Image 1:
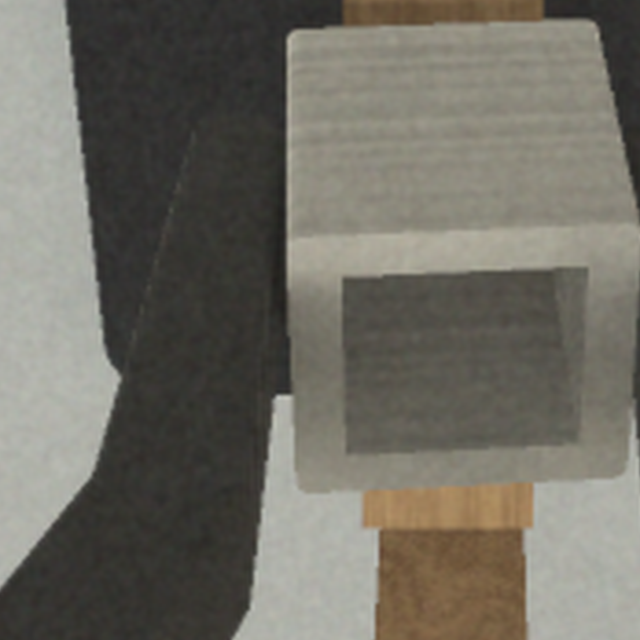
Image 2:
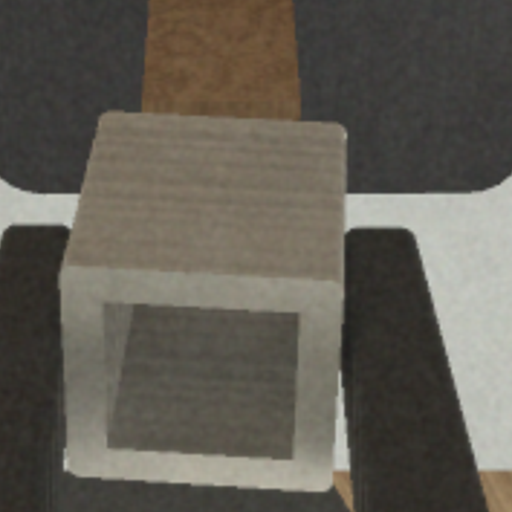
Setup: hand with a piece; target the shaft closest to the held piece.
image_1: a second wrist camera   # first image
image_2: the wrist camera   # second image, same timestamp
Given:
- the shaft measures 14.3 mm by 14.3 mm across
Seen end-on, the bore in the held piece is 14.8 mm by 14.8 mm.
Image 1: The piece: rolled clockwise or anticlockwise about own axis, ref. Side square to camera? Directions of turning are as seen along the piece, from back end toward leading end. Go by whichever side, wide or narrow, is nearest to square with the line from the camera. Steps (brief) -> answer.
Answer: Across its leading end, its midline runs from [291, 151] to [591, 139]
Square to the camera, that would run from [291, 161] to [591, 129]
So it's rolled about 5° clockwise
=> clockwise

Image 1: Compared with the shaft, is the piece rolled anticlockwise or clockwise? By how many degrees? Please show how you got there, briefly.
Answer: Across its leading end, its midline runs from [291, 151] to [591, 139]
Matched to the shaft, that would run from [291, 152] to [591, 137]
So it's rolled about 1° clockwise
=> clockwise, 1°

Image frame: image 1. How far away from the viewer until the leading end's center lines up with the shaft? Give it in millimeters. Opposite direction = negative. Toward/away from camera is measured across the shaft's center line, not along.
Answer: 0.0

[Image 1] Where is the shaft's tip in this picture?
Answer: [443, 82]

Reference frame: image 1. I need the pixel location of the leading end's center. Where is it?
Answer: [442, 145]

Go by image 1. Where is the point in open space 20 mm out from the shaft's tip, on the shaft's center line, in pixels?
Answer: [439, 264]

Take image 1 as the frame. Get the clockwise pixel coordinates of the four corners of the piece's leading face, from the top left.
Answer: [286, 27], [598, 16], [586, 254], [295, 266]

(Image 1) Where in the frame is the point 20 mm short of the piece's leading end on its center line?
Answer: [462, 346]

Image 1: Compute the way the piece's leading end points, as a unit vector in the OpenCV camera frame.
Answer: [-0.08, -0.49, 0.87]

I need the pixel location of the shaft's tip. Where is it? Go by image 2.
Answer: [221, 166]

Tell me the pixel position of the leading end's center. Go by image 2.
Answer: [221, 216]

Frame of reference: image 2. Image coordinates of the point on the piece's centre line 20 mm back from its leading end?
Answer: [201, 370]

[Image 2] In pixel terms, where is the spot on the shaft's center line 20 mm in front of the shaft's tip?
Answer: [221, 308]

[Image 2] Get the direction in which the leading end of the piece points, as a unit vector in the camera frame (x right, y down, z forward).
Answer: [0.07, -0.47, 0.88]

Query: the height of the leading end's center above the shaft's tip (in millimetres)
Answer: 7.5 mm

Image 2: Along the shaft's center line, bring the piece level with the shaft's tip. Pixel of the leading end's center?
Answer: [221, 167]

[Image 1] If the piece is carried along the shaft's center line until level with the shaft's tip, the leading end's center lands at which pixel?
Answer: [443, 82]

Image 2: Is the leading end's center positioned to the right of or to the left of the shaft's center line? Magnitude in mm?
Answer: 0.0 mm
